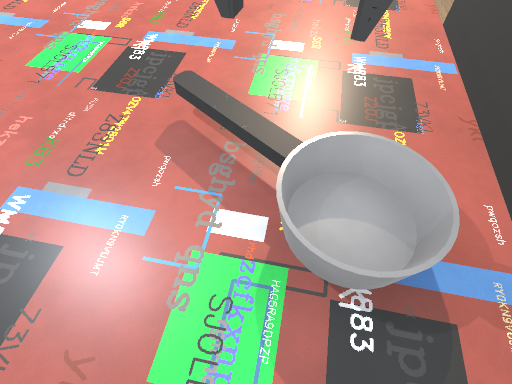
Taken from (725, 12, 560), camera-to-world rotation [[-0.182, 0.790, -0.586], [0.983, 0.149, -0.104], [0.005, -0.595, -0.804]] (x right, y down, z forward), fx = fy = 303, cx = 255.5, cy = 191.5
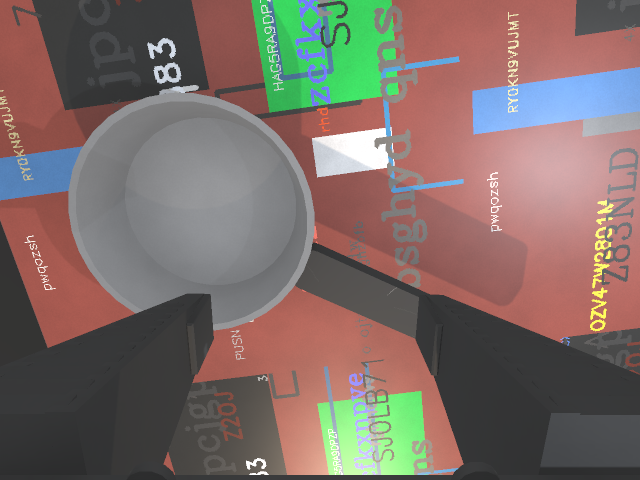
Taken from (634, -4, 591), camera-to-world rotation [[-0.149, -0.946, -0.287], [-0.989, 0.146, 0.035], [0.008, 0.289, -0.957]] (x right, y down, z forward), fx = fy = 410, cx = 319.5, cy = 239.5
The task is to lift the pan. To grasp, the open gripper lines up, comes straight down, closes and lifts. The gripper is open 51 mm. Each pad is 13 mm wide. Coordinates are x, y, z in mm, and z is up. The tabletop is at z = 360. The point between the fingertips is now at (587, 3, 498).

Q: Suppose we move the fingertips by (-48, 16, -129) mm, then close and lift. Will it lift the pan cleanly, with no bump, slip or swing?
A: No
